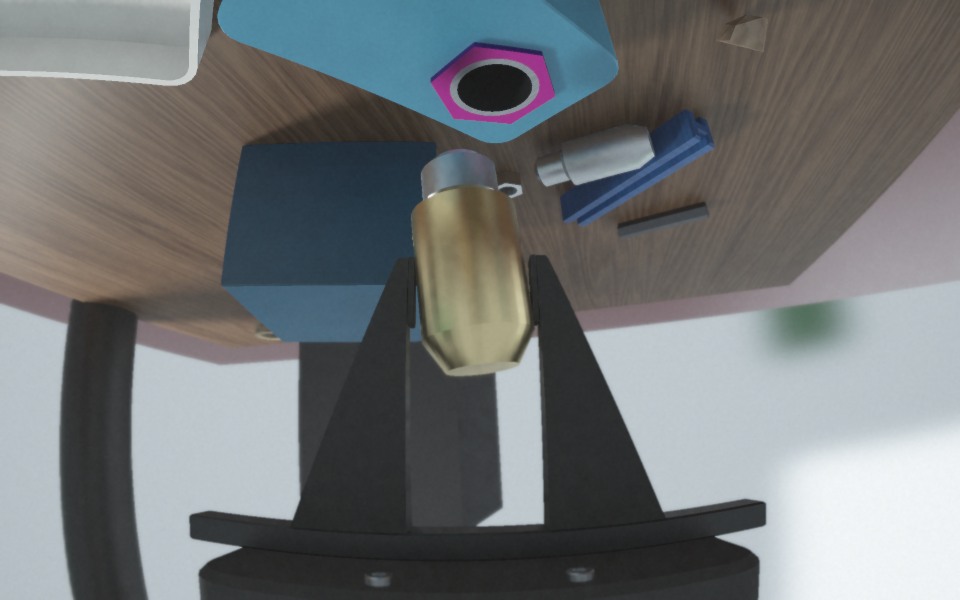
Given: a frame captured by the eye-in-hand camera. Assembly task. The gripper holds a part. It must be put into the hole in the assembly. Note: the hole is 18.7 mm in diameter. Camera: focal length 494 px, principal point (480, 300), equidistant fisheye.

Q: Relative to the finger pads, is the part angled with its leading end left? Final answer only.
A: yes

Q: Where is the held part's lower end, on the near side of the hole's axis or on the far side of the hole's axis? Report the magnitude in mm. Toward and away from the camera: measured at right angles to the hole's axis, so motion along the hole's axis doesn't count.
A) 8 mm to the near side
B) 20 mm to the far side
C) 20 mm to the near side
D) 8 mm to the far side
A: D

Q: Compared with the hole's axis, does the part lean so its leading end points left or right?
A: left

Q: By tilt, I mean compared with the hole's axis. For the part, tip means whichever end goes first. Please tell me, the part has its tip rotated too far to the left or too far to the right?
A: Too far to the left.
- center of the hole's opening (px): (494, 89)
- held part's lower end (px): (456, 163)
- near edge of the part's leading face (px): (455, 149)
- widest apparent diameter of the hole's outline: 75 px
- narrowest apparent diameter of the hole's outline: 47 px
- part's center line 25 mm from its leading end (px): (468, 256)
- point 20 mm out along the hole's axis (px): (500, 154)
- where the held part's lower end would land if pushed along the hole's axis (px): (455, 111)
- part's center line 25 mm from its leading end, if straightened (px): (460, 257)
